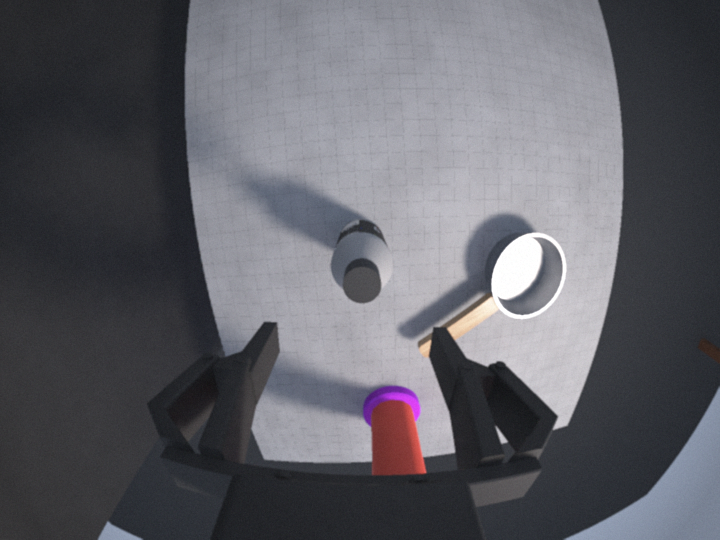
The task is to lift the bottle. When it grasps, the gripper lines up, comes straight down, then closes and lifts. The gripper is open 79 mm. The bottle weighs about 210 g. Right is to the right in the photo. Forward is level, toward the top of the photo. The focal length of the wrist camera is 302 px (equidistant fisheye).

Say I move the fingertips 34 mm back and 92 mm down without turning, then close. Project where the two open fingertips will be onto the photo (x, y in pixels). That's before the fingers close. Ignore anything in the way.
(309, 317) and (403, 320)

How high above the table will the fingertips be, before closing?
137 mm

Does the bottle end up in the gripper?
No
